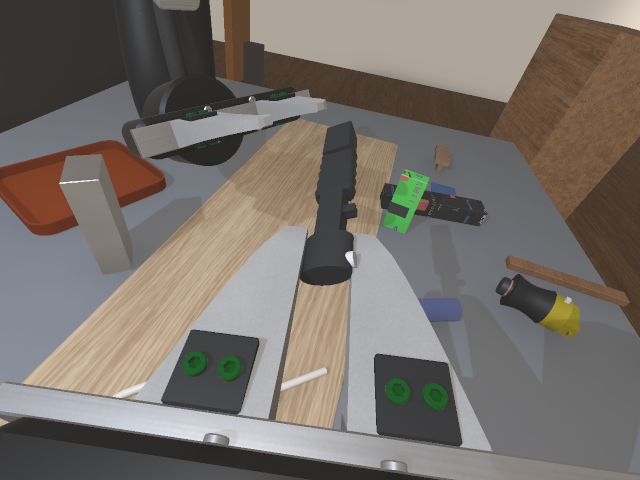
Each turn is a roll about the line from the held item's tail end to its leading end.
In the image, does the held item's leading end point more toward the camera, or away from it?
away

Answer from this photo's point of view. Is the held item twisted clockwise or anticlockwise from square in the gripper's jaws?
anticlockwise
